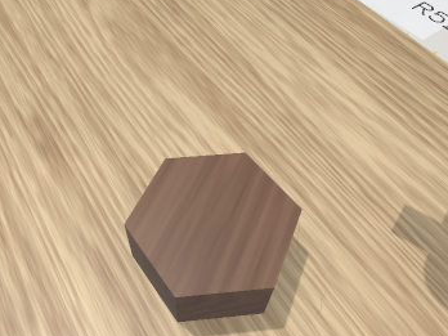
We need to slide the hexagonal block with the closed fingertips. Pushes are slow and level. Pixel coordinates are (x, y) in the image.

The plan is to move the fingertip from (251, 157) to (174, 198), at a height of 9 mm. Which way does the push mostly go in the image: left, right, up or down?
left

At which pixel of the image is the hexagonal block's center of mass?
(213, 233)

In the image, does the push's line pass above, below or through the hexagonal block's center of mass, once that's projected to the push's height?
Above it

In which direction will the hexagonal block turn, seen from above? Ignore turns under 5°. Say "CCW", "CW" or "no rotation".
CCW
